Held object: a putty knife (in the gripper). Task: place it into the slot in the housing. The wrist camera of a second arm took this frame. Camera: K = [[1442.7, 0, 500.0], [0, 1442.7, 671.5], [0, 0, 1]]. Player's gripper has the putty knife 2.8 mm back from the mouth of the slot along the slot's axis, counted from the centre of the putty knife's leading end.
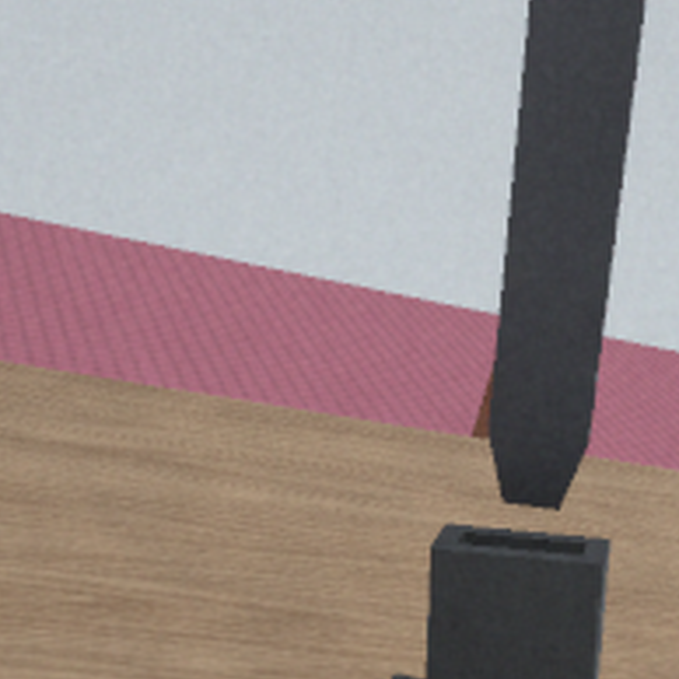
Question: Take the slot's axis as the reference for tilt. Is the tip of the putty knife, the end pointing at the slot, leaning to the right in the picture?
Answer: No
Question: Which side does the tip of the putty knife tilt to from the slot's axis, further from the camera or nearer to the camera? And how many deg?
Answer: Further, 3°
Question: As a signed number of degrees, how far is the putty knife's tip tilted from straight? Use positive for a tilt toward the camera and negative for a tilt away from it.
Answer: -3°
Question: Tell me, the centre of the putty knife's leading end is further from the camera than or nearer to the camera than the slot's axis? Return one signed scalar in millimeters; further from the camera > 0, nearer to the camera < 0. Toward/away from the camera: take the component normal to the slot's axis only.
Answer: +5.7
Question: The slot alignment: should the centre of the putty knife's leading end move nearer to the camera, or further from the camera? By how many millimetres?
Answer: Nearer, 5.7 mm
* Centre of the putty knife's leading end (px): (531, 505)
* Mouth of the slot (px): (522, 543)
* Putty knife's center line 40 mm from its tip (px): (573, 129)
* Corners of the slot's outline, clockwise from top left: (463, 531), (586, 543), (582, 555), (456, 543)
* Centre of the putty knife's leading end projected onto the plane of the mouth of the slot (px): (529, 528)
